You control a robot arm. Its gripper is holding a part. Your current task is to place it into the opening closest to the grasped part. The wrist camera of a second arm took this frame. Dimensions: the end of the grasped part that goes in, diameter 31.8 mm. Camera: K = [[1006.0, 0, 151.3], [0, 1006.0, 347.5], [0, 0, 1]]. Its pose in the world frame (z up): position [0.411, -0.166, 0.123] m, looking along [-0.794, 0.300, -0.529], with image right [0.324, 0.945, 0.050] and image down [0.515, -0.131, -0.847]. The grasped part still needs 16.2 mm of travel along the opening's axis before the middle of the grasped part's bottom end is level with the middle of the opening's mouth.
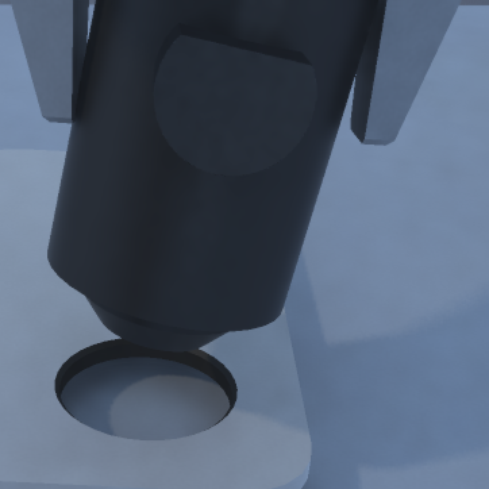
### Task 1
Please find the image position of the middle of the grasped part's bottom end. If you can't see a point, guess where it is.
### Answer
(154, 324)
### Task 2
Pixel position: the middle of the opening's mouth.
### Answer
(146, 384)
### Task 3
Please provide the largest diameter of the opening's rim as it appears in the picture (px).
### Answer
173 px
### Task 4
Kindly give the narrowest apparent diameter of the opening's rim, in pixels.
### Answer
96 px
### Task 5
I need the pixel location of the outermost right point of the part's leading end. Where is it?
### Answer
(208, 336)
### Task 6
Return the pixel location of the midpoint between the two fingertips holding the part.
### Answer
(216, 126)
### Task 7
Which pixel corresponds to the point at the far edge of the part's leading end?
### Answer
(154, 302)
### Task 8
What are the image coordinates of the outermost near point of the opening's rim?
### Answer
(143, 436)
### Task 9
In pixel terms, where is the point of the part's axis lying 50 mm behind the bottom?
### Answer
(220, 60)
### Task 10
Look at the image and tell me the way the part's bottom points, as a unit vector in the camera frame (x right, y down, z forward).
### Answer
[-0.22, 0.88, 0.43]
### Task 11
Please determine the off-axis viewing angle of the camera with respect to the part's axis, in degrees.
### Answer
66°
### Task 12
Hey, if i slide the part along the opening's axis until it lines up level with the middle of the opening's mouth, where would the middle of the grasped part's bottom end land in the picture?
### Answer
(149, 394)
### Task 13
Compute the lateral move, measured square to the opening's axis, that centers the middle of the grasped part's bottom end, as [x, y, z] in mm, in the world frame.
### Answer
[-3.5, 0.4, 0.0]
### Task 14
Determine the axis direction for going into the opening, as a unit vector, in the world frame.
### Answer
[0.00, 0.00, -1.00]
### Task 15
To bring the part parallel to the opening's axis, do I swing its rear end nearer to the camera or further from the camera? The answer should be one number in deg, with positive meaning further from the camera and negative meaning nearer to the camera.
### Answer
-6
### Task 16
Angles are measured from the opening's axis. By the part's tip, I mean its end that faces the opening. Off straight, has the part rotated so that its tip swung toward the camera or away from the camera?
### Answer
Toward the camera
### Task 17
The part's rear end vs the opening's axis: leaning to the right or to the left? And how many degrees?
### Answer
Right, 10°
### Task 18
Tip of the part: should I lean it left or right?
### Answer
Right.
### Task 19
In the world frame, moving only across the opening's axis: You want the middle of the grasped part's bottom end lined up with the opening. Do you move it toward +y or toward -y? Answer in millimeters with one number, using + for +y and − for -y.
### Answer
0.4
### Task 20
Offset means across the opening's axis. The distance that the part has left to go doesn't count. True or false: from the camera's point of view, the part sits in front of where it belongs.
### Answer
True
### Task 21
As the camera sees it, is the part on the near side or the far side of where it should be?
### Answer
the near side
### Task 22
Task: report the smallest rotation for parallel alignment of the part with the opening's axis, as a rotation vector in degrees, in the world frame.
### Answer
[11, 2, 0]
